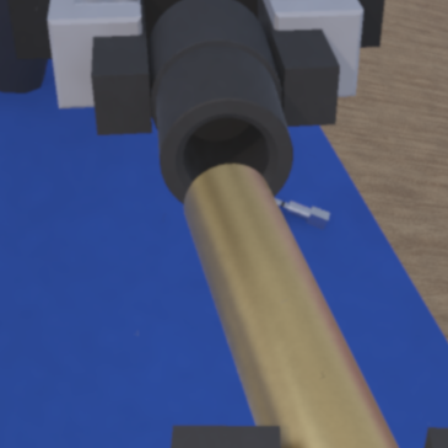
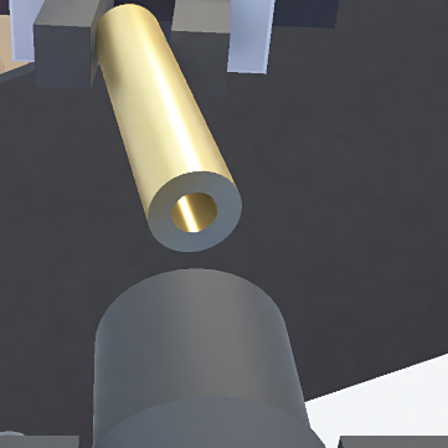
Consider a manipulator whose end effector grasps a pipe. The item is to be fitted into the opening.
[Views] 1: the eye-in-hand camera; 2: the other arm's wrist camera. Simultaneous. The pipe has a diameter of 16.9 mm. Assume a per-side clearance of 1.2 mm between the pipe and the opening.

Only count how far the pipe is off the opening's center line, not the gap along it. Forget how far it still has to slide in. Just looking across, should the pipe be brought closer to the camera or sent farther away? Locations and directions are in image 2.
farther away
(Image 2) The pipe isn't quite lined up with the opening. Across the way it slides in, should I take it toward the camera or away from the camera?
away
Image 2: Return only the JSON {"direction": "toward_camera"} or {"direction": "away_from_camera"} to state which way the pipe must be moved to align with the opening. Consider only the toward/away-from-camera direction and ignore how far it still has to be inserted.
{"direction": "away_from_camera"}
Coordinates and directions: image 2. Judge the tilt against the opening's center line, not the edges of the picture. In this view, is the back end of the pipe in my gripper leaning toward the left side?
Yes
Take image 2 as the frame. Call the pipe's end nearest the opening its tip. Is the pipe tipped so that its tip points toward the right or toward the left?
Its tip points toward the right.
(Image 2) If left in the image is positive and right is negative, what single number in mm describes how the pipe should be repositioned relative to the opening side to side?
+4 mm
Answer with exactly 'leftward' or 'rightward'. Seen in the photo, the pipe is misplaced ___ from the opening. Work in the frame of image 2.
rightward
